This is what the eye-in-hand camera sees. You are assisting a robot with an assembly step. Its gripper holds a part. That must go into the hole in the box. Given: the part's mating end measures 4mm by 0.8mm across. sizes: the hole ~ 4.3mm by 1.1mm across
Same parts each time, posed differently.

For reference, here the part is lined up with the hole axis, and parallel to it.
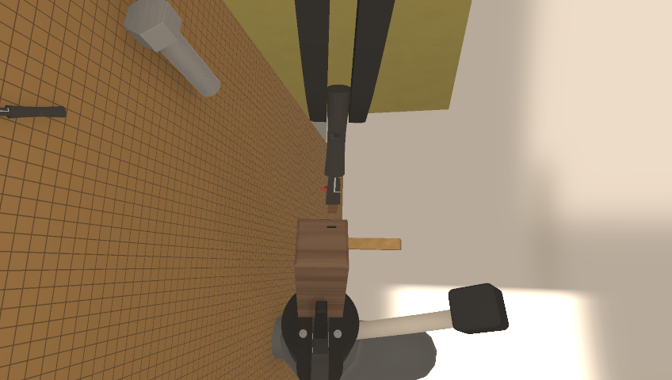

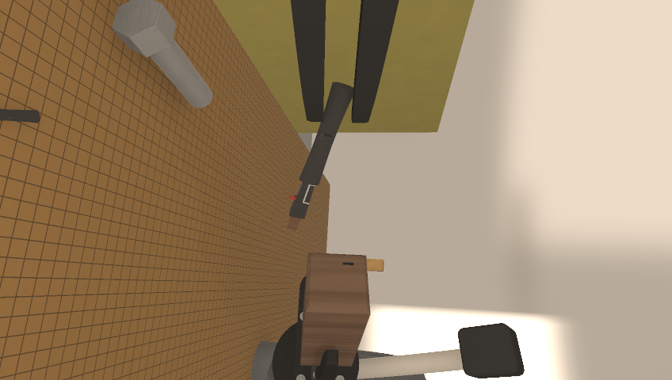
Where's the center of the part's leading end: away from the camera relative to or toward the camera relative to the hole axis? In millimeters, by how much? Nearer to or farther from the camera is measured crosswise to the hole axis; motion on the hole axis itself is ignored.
Away, 12.8 mm
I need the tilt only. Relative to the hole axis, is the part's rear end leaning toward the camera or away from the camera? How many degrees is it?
Away, 11°
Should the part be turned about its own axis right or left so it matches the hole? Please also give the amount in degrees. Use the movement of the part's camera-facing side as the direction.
Left, 1°
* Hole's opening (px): (348, 263)

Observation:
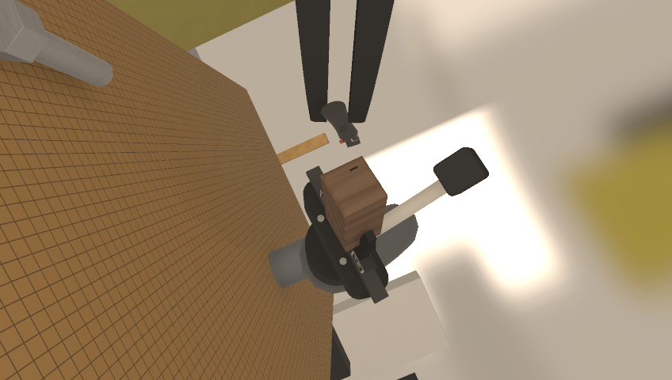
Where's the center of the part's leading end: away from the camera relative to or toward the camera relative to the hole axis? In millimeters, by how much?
Away, 5.7 mm
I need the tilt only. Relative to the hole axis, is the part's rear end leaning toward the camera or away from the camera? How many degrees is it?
Toward, 23°
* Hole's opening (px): (353, 168)

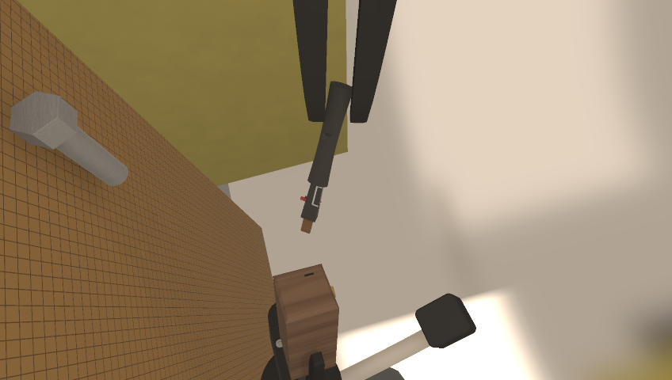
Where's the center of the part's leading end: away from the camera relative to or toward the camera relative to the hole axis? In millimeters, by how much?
Away, 0.7 mm
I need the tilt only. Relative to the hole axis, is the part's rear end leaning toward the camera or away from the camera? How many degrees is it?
Away, 4°
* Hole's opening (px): (309, 274)

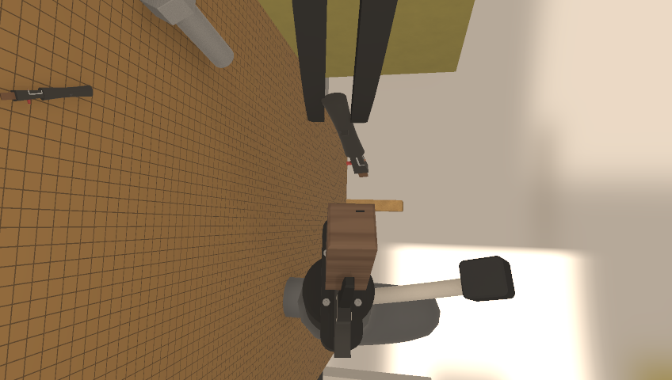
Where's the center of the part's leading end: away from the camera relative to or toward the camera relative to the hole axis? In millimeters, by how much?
Away, 5.8 mm
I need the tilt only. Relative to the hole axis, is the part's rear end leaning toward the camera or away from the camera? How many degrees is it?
Toward, 17°
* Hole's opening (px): (360, 211)
